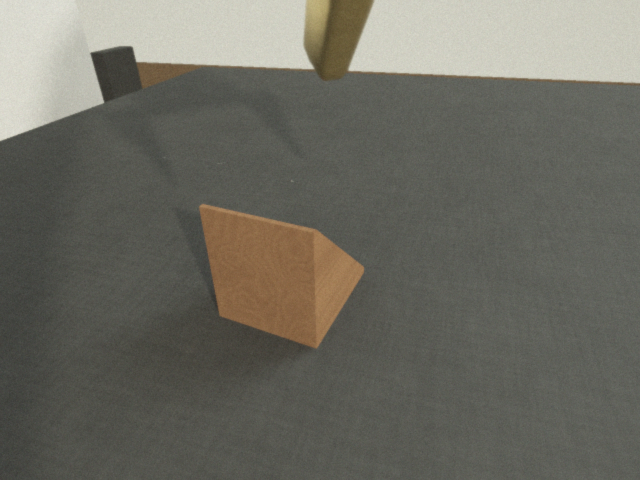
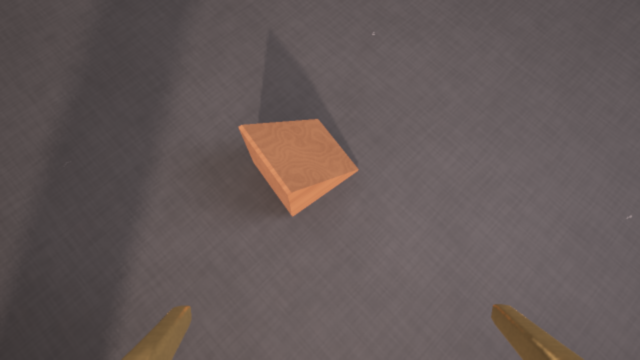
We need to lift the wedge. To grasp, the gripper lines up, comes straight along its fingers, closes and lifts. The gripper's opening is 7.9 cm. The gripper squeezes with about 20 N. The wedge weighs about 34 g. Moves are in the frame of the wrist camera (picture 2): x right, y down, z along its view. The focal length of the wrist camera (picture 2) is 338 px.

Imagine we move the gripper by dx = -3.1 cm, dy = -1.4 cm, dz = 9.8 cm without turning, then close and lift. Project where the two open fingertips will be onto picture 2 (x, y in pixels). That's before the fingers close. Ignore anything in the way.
(203, 218) and (347, 218)

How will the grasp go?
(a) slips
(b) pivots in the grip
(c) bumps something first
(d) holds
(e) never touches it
e

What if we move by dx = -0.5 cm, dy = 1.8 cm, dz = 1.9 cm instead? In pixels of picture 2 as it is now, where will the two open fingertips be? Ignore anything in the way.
(199, 345) and (446, 343)

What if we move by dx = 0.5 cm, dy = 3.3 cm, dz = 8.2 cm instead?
(263, 315) and (419, 314)

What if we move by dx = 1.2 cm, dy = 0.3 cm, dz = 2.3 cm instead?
(253, 295) and (492, 294)

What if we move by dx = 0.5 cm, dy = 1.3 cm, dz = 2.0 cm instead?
(230, 328) and (474, 326)

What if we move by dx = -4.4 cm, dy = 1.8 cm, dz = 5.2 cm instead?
(132, 308) and (324, 307)

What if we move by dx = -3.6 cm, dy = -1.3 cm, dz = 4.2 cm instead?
(140, 236) and (346, 237)

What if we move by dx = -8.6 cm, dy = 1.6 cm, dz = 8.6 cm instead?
(87, 277) and (242, 277)
